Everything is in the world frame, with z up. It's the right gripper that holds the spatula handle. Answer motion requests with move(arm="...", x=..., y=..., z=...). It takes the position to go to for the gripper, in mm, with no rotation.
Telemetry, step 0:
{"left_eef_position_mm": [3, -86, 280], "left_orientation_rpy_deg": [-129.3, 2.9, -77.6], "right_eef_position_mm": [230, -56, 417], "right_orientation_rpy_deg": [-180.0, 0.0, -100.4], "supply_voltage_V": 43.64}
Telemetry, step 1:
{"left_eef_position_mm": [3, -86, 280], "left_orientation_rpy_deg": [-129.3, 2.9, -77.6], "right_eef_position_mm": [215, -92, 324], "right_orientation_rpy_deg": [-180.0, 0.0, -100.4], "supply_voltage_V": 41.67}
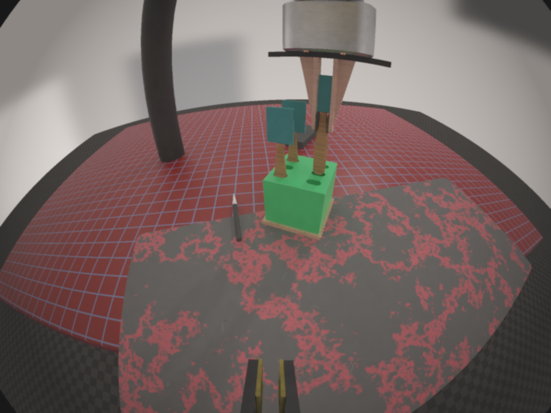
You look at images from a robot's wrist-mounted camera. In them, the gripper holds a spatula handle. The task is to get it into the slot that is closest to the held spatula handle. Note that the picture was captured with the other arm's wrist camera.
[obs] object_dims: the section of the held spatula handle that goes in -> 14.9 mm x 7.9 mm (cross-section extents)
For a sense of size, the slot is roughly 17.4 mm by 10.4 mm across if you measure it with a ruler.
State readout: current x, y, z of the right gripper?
[215, -92, 324]
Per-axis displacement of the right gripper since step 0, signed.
[-15, -36, -93]
